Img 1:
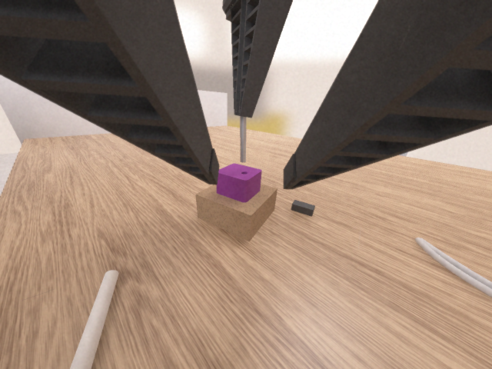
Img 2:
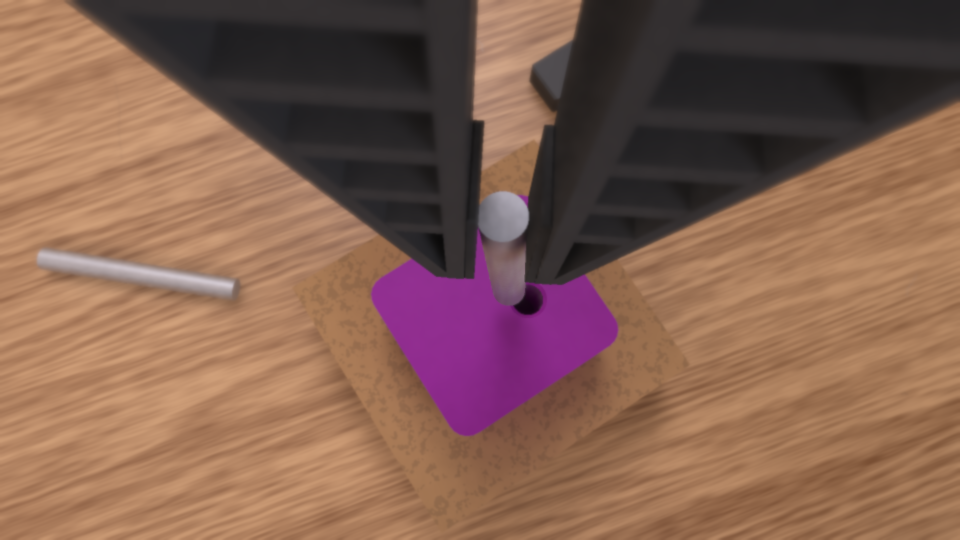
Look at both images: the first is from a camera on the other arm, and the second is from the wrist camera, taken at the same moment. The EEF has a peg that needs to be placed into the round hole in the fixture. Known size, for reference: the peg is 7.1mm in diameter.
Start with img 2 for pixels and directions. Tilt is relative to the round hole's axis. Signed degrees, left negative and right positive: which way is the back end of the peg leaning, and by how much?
-4°
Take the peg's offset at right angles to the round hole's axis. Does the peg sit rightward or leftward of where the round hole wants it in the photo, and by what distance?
Leftward, 5.2 mm
